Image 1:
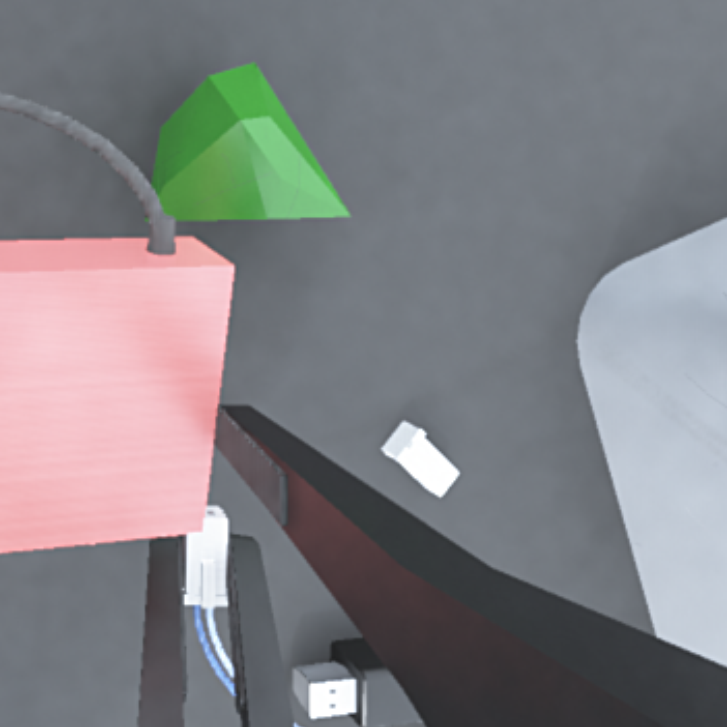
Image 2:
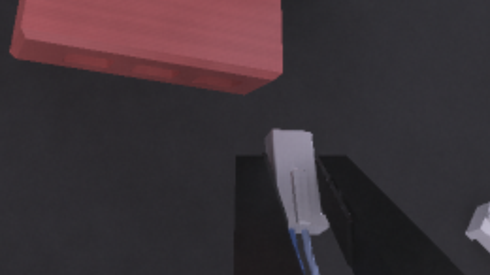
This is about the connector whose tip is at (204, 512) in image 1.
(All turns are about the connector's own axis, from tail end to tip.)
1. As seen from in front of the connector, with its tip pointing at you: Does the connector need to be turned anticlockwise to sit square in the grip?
No
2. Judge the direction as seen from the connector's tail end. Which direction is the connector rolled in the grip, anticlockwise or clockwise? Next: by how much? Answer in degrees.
Clockwise, 12°
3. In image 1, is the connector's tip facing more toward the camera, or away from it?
Toward
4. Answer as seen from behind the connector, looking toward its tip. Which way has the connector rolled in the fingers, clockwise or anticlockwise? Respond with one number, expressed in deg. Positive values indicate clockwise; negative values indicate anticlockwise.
12
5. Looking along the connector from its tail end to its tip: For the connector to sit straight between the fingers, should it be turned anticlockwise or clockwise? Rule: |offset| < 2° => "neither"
Anticlockwise
